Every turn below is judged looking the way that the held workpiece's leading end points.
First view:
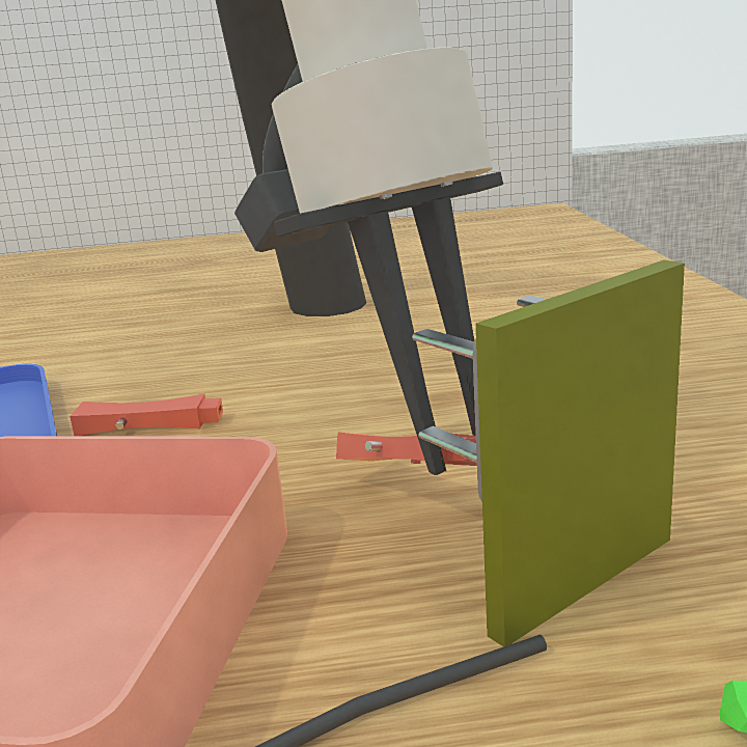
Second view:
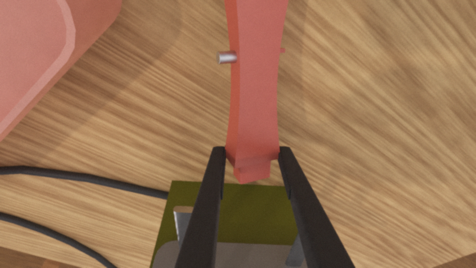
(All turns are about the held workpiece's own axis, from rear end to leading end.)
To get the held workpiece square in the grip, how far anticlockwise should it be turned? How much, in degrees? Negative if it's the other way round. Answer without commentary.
-23
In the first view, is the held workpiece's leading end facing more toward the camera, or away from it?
Toward
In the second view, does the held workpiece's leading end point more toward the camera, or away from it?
Away
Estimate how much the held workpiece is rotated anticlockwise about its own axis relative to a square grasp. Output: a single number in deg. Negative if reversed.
23
